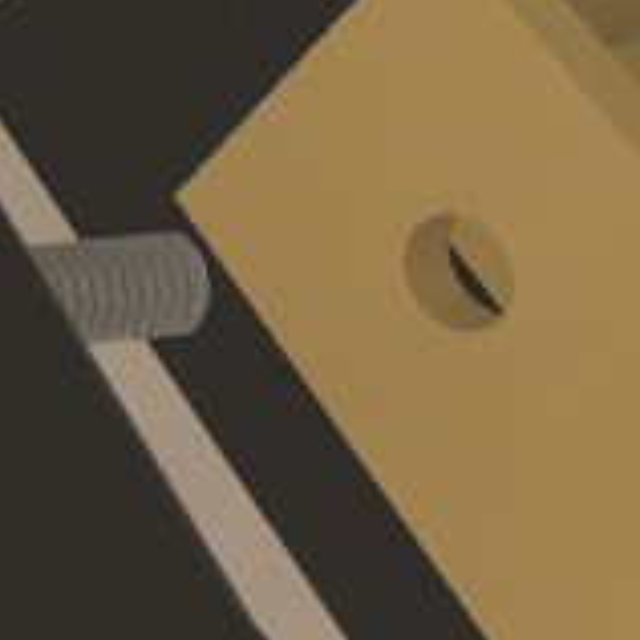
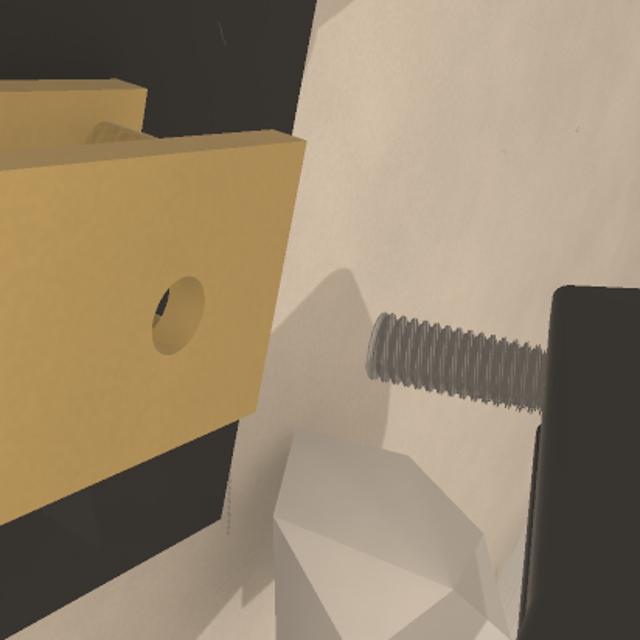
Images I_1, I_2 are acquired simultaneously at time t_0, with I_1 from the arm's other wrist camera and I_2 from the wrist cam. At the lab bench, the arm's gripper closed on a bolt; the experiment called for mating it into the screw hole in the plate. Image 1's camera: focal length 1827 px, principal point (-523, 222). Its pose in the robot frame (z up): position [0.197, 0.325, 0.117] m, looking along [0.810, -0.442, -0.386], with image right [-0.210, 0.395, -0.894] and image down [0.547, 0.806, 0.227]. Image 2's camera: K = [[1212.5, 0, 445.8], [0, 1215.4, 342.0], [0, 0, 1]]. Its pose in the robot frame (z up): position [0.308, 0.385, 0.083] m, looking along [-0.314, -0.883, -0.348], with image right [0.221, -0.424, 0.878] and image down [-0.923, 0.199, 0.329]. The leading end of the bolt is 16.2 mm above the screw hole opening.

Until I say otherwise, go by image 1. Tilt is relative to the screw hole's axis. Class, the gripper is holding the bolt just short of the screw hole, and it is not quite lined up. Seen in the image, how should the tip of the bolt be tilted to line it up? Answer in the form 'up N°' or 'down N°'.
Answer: up 11°
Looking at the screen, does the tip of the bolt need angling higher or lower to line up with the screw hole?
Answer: Higher
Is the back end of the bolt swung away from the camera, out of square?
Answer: Yes
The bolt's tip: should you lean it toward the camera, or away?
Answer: away
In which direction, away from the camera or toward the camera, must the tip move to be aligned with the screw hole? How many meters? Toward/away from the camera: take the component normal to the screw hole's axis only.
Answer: 0.003 m toward
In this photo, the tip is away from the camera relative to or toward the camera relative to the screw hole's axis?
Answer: Away
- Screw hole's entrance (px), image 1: (457, 272)
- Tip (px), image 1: (179, 283)
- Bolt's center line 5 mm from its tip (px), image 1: (99, 290)
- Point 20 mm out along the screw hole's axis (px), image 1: (200, 361)
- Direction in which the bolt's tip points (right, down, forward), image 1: [0.97, -0.07, 0.21]
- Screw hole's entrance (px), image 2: (179, 316)
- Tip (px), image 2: (375, 345)
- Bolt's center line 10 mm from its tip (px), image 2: (491, 370)
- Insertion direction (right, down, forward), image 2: [-0.88, -0.33, 0.35]
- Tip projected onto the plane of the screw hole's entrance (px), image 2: (218, 284)
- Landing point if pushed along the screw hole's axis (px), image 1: (381, 218)
